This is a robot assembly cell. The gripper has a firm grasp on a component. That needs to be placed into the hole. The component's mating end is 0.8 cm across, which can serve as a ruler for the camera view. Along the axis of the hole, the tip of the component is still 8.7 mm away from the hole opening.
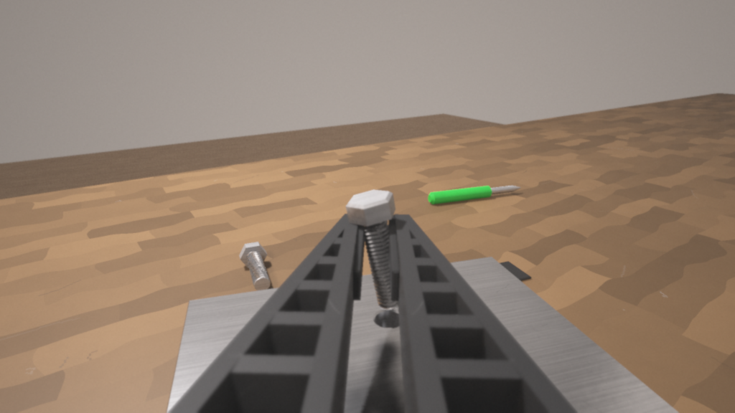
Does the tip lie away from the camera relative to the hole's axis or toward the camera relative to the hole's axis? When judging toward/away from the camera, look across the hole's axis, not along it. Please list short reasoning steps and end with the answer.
Tip at (390,303), hole at (388,318)
Gap along the axis ≈ 8.7 mm
Pushed straight in, it lands at (389,326)
Its miss has a component of 7.6 px toward the camera
Scale that way ≈ 1.9 px/mm
Offset = 7.6 / 1.9 = 4.0 mm
Final answer: toward
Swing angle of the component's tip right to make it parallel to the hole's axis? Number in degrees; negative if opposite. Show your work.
Tip at (390,303)
30 mm back along its center line: (372,216)
If it were straight, that would be at (392,215)
The difference has a component of 20.0 px left
At about 3.46 px/mm, that's 20.0 / 3.46 = 5.8 mm
Its top leans asin(5.8 / 30) = 11° that way, so its tip points right
Final answer: -11
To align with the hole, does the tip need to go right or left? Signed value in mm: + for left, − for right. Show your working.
Tip at (390,303), hole at (388,318)
Gap along the axis ≈ 8.7 mm
Pushed straight in, it lands at (389,326)
Its miss has a component of 1.0 px right
Scale that way ≈ 3.06 px/mm
Offset = 1.0 / 3.06 = 0.3 mm
Final answer: 0.3
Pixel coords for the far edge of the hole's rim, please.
(389,309)
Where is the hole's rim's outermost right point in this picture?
(403,319)
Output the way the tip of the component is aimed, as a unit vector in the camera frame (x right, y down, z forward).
[0.19, 0.92, 0.34]
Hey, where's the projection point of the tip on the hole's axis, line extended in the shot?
(389,295)
